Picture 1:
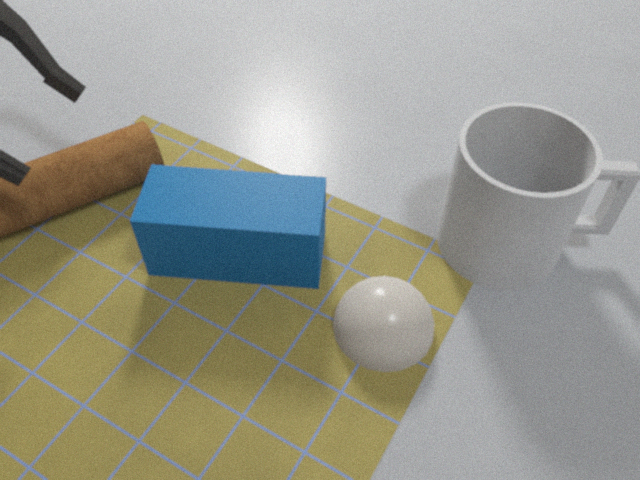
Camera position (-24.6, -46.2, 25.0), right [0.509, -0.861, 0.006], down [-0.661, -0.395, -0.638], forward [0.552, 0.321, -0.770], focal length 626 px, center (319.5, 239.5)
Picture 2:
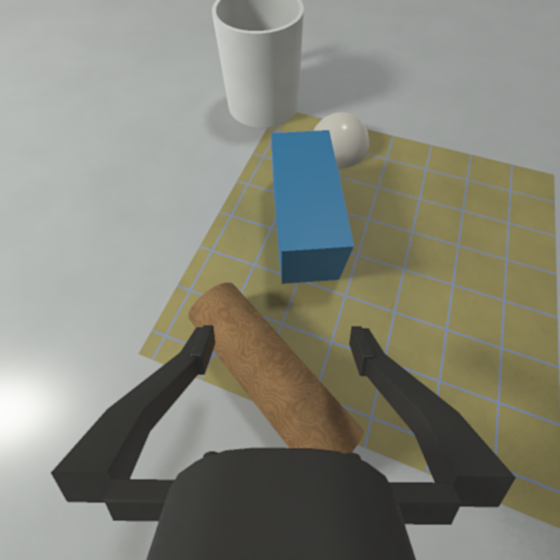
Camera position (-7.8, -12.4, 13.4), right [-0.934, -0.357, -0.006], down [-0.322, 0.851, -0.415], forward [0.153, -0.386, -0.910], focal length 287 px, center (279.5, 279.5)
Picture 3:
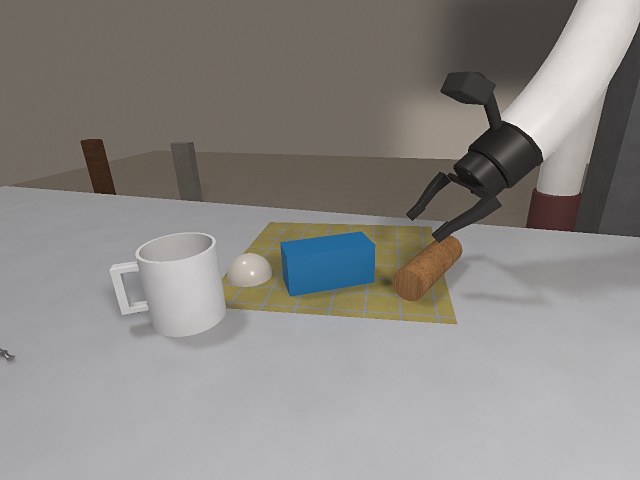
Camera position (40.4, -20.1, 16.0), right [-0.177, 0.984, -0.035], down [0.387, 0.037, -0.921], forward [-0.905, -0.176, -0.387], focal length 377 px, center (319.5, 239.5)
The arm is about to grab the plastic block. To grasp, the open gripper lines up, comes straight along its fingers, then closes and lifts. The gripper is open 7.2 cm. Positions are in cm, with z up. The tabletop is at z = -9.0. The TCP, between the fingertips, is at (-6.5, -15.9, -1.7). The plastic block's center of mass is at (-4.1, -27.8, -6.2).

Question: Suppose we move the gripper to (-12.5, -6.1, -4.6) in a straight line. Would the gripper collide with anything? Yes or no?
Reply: No
